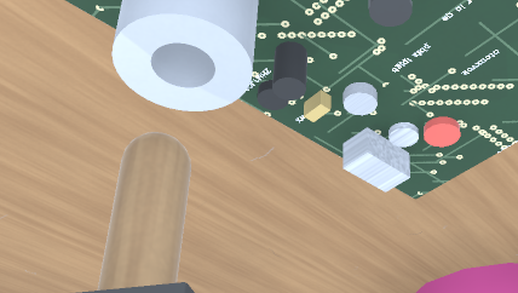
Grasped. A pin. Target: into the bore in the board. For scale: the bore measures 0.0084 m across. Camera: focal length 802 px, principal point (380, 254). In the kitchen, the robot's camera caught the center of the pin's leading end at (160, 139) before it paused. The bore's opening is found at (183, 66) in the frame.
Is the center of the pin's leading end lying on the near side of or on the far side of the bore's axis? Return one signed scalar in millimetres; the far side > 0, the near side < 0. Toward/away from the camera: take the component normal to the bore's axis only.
-1.6
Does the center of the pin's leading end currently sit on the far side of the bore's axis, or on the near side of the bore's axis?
near side
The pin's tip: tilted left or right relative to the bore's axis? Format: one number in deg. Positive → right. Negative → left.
0
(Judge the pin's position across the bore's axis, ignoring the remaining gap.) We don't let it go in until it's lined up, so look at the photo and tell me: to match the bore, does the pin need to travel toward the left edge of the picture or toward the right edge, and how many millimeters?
Toward the right edge, 1.4 mm
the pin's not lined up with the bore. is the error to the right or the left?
to the left
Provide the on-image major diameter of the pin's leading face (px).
31 px
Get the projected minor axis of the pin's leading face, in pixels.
18 px
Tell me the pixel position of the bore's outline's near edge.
(186, 44)
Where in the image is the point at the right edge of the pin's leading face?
(176, 142)
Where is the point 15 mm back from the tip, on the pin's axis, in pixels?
(144, 245)
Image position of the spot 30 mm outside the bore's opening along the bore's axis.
(155, 262)
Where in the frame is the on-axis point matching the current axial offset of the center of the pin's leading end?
(171, 149)
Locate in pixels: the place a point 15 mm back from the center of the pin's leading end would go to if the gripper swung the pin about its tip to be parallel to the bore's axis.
(144, 245)
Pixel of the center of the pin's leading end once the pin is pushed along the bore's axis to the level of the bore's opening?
(173, 55)
